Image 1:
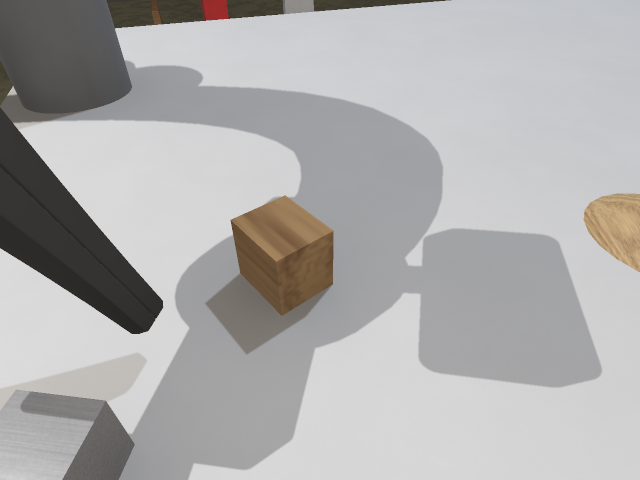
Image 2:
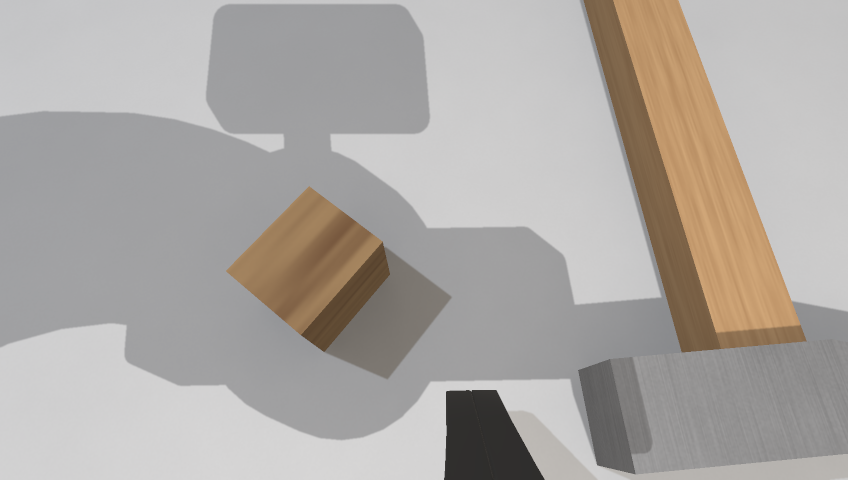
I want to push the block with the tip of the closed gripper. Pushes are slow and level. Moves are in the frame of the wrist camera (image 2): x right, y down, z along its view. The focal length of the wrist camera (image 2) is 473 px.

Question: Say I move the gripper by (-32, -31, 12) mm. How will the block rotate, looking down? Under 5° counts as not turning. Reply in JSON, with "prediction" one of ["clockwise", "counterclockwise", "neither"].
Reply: {"prediction": "counterclockwise"}
